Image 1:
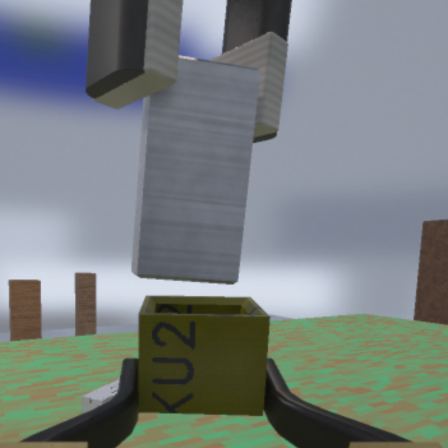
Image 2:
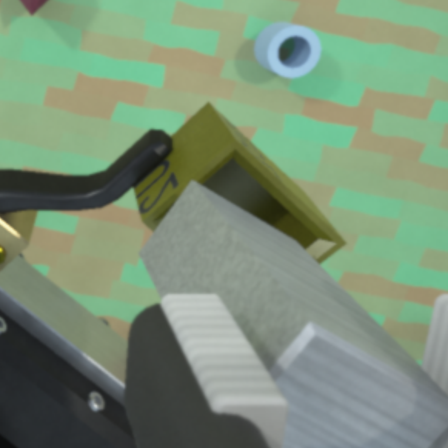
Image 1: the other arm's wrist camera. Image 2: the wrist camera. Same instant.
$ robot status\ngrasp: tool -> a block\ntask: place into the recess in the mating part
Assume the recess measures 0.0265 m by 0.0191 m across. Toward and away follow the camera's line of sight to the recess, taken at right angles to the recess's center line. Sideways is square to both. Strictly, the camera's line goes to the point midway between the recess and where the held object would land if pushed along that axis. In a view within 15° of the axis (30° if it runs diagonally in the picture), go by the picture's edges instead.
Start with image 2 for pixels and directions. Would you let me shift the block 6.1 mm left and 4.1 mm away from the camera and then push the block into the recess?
No. That move goes the wrong way. Swing the block's tail end 6.6° left, pivoting on its tip. Twist it 10.7° clockwise, as seen from its tail end. Move the block 6.1 mm right and 4.1 mm away from the camera. Then push it straight in.
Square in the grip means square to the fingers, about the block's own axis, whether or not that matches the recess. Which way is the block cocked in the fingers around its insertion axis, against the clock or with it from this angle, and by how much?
With the clock, 30.8°
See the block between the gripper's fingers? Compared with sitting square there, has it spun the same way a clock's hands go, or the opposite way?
It has spun the same way as a clock's hands, by 30.8°.
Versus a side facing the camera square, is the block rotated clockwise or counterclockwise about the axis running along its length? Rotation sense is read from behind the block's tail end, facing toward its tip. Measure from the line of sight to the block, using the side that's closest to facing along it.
Counterclockwise
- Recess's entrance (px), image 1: [200, 304]
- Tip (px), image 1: [180, 279]
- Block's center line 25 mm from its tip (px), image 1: [188, 185]
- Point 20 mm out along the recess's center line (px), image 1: [202, 233]
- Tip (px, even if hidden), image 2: [215, 245]
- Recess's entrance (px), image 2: [243, 232]
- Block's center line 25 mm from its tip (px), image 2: [265, 311]
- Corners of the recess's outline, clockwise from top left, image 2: [165, 221], [234, 161], [322, 243], [251, 299]
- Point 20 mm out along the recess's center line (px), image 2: [269, 281]
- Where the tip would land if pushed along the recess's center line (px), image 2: [208, 227]
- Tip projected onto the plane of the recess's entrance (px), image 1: [180, 307]
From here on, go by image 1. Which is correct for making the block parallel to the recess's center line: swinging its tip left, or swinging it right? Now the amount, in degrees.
Right, 3.6°
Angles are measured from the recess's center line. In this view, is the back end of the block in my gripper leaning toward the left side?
No
